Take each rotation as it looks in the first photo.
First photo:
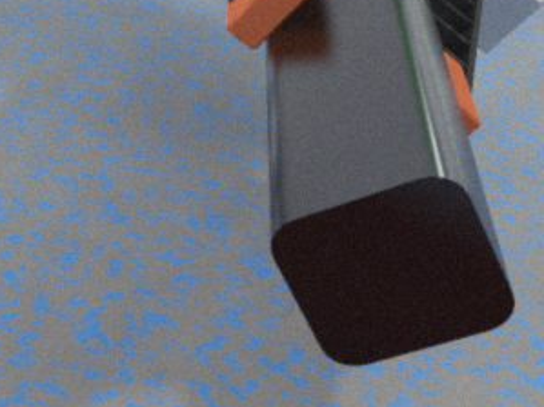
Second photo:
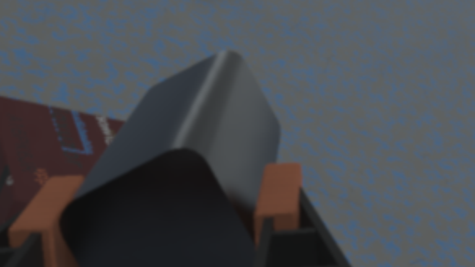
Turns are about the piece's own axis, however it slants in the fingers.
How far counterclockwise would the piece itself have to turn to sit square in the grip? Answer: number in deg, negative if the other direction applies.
25

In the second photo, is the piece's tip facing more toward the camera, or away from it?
away
